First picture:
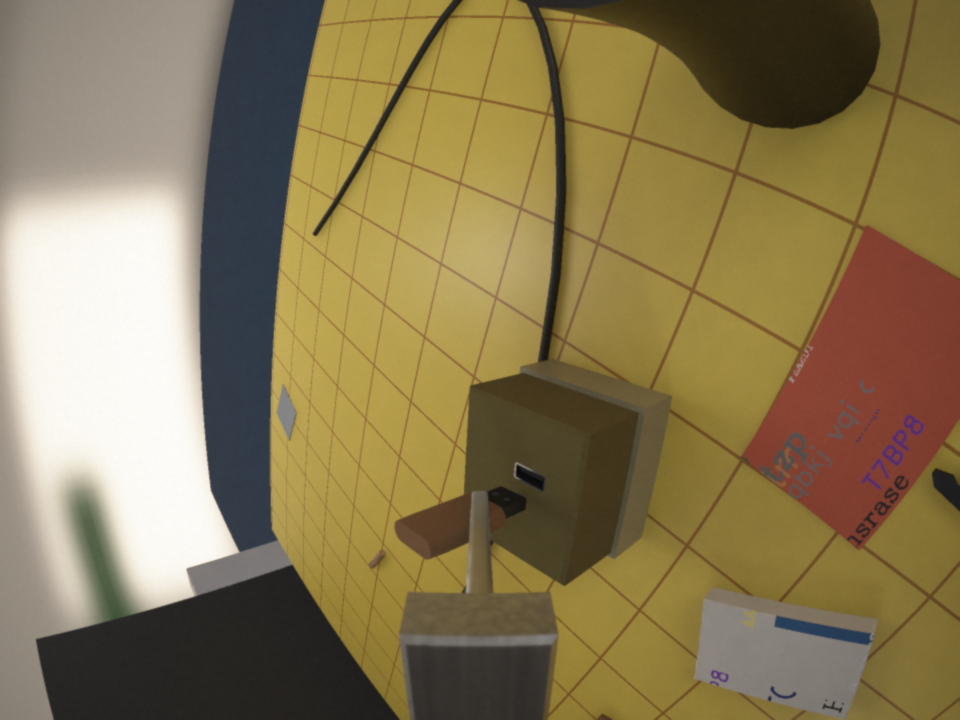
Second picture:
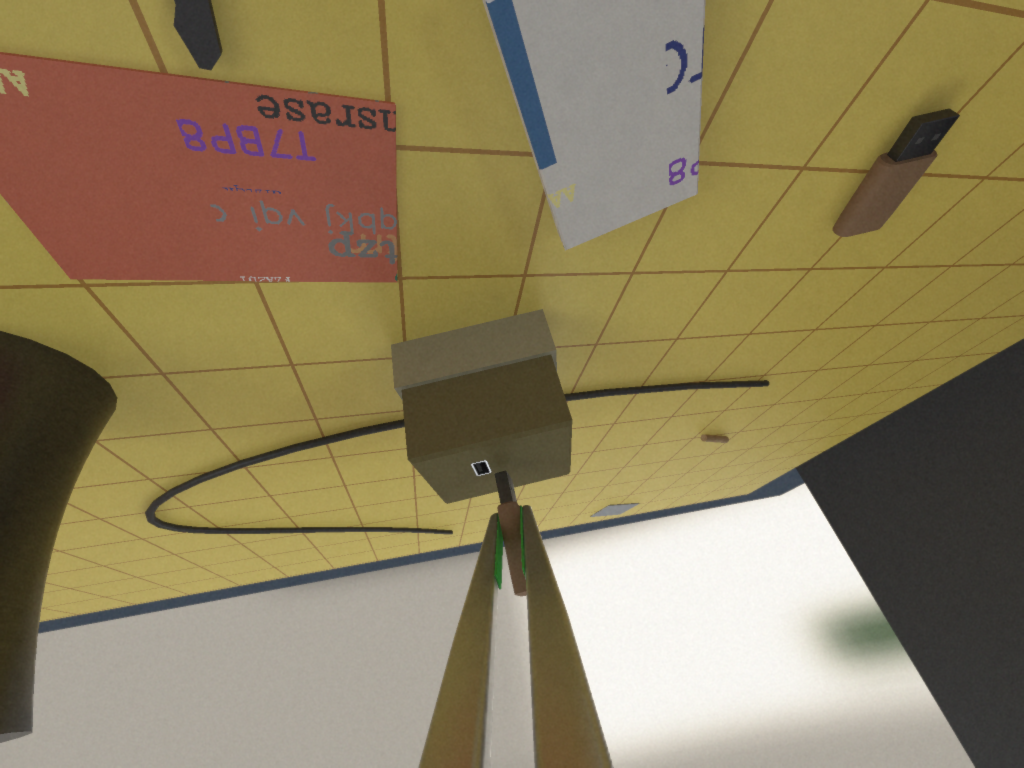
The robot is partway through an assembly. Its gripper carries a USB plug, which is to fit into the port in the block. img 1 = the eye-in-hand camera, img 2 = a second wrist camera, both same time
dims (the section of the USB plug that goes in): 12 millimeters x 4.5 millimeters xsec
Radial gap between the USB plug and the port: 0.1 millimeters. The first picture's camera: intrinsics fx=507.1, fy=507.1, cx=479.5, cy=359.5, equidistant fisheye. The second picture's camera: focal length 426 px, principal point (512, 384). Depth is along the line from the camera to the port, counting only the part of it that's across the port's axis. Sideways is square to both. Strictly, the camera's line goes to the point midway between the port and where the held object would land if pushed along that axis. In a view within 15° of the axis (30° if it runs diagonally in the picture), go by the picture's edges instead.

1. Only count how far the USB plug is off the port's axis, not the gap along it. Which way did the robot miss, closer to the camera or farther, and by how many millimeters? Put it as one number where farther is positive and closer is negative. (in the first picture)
+6.5 mm
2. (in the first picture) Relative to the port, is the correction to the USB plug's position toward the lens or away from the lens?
Toward the lens
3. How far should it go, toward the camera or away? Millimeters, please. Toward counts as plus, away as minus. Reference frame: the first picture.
+6.5 mm
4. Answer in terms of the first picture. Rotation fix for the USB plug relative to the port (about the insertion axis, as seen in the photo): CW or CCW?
CW
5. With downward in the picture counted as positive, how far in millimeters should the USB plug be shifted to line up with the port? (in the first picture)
-3.9 mm
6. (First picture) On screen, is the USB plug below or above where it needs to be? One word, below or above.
below
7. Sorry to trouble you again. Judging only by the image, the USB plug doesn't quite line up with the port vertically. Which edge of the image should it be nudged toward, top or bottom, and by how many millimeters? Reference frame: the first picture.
Top, 3.9 mm
